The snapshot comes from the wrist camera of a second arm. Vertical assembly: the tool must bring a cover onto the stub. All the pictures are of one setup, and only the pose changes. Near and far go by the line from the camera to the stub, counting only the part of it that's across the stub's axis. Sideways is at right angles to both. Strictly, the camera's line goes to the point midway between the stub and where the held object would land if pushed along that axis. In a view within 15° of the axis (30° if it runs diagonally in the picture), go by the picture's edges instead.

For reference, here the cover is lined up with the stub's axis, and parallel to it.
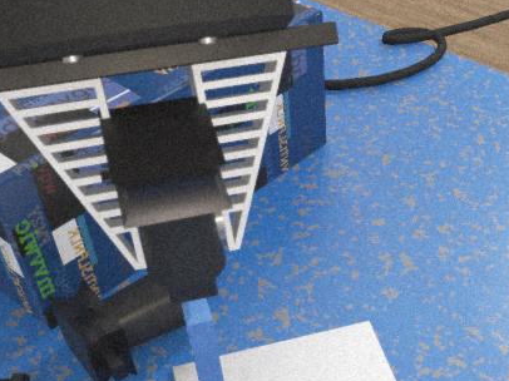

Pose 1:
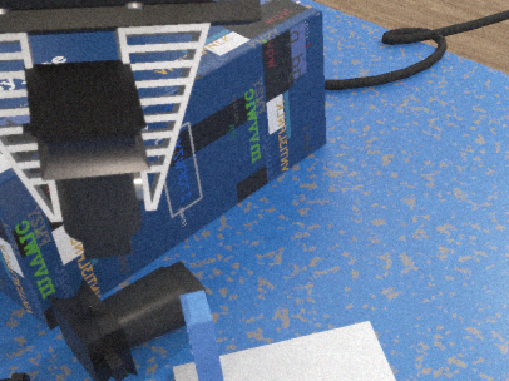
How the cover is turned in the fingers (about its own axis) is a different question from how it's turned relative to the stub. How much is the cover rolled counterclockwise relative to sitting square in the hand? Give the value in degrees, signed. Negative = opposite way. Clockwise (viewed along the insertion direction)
0

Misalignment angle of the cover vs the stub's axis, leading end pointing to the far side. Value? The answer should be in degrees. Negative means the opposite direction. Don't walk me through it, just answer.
3

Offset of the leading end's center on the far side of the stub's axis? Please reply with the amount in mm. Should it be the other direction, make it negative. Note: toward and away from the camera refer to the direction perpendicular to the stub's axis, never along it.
24.4
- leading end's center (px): [105, 236]
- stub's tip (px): [194, 303]
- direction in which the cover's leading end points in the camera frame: [-0.15, 0.66, 0.74]

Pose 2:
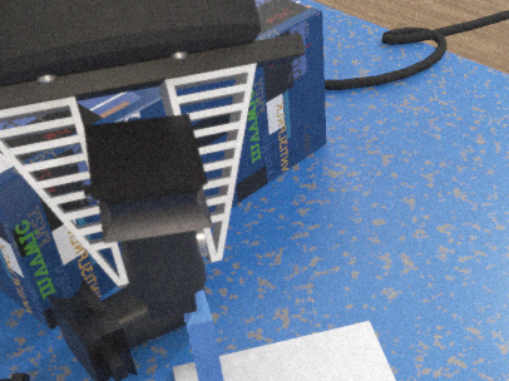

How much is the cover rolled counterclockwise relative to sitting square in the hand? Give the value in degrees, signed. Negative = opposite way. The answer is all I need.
-6

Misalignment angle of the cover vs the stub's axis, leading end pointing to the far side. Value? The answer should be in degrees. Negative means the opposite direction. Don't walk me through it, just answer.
-1

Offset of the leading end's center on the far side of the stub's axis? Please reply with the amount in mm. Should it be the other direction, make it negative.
-0.1
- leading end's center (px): [169, 293]
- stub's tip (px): [194, 303]
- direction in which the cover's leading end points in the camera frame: [-0.07, 0.69, 0.72]

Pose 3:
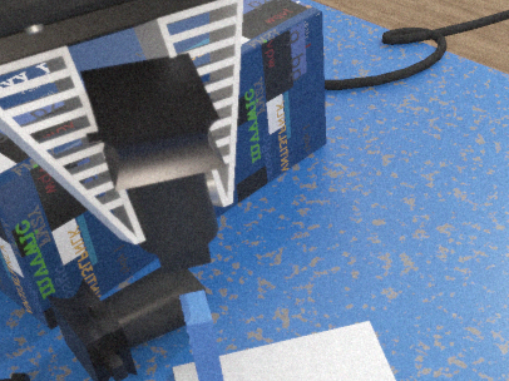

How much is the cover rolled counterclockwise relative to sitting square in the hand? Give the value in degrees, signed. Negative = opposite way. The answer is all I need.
-15

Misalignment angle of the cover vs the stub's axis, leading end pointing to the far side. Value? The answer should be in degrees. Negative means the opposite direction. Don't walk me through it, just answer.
0

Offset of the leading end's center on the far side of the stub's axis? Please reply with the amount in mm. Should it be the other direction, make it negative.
1.6
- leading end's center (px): [180, 247]
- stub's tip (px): [194, 303]
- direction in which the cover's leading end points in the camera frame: [-0.04, 0.67, 0.74]

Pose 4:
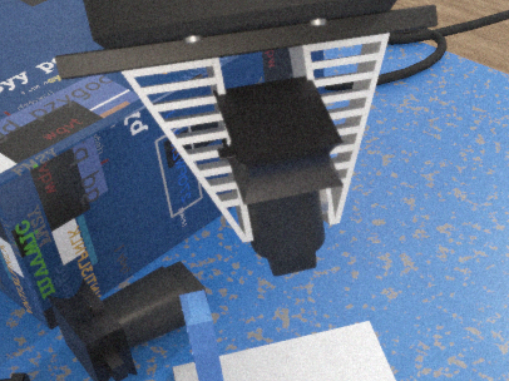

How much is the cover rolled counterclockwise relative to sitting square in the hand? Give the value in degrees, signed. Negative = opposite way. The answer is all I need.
0

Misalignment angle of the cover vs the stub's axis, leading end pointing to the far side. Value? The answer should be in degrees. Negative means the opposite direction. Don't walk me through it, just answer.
2

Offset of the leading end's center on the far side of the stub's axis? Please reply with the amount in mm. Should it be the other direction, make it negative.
7.4
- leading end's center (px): [287, 251]
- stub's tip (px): [194, 303]
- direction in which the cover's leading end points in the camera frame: [-0.04, 0.65, 0.76]

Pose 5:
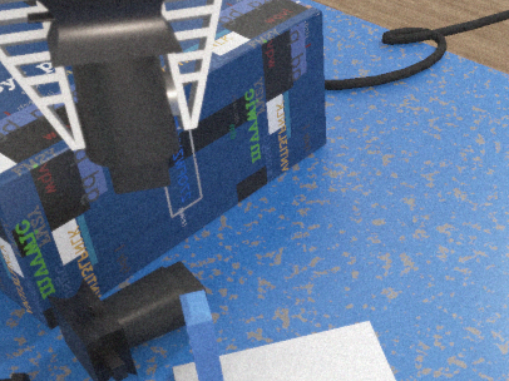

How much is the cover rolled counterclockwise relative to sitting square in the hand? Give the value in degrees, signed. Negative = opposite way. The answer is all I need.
0

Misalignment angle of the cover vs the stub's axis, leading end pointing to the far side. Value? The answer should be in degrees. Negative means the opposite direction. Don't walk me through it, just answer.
-7

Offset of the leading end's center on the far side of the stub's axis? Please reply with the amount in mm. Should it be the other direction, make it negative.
-1.9
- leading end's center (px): [138, 171]
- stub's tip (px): [194, 303]
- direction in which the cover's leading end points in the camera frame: [-0.03, 0.76, 0.65]

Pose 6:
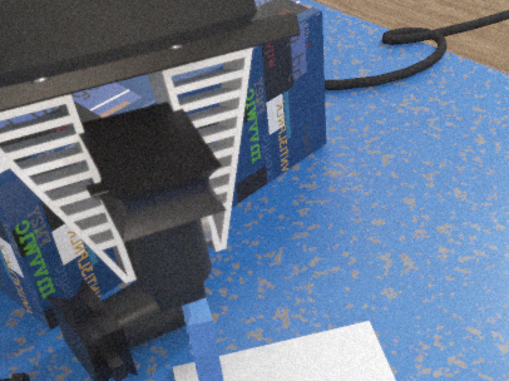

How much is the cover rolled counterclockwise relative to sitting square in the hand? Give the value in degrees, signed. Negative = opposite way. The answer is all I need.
0

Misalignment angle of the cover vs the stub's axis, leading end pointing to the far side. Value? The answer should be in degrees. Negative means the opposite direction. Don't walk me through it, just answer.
2

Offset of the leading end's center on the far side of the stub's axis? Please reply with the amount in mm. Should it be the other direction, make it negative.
-0.1
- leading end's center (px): [172, 284]
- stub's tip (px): [194, 303]
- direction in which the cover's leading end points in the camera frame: [-0.07, 0.66, 0.75]

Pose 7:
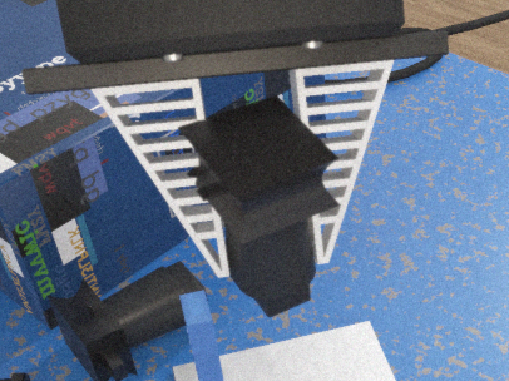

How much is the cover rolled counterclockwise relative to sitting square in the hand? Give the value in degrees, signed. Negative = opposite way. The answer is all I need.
21

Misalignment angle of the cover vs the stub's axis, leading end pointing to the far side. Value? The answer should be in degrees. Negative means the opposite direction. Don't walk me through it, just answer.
0

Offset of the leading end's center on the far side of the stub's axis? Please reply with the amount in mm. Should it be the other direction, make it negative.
-14.5
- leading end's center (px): [274, 288]
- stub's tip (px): [194, 303]
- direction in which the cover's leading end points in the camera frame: [-0.03, 0.67, 0.74]
